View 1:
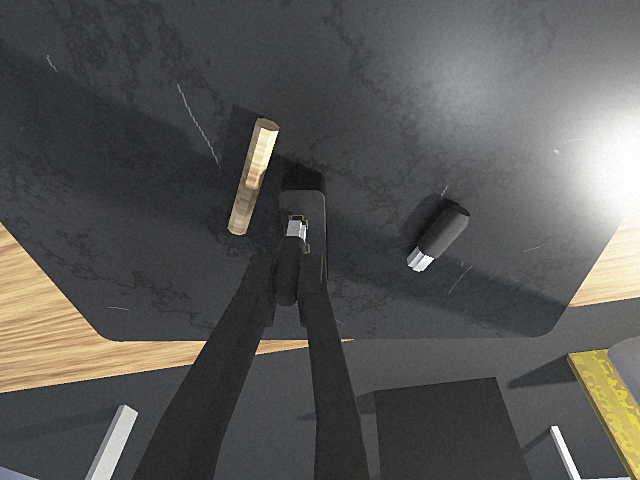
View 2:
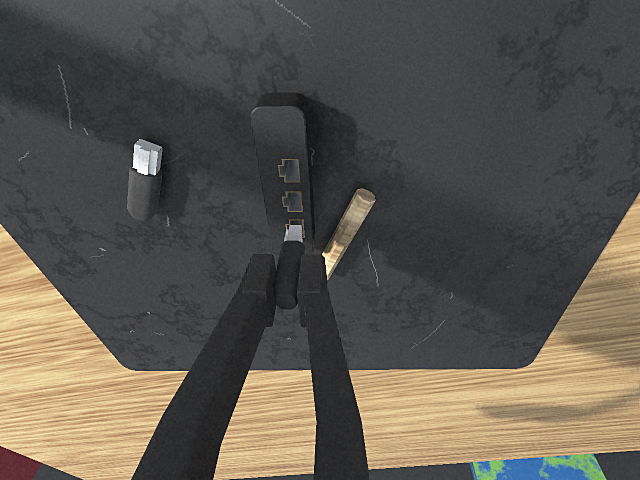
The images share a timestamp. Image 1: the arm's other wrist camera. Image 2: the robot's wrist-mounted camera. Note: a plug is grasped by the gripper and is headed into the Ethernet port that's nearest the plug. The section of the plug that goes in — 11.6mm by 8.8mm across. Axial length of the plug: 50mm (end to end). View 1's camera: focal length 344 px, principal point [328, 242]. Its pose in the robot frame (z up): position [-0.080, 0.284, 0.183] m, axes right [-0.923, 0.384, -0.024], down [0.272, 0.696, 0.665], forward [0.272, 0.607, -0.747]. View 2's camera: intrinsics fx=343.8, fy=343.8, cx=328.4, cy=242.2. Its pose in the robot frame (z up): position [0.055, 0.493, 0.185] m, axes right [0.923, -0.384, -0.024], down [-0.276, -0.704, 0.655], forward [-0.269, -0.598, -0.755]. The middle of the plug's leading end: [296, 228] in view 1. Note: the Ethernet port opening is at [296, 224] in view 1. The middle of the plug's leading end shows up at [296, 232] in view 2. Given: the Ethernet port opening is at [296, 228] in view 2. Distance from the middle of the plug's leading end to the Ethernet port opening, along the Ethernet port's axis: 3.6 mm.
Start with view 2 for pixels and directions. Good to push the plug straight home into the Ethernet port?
Yes. It's lined up and straight, so slide it straight in.
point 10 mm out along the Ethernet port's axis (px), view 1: [294, 235]
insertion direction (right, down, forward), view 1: [0.02, -0.66, 0.75]
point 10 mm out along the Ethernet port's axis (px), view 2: [295, 240]
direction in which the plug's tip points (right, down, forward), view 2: [0.02, -0.65, 0.76]
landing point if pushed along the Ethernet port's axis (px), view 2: [297, 228]
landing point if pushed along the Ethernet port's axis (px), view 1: [296, 224]
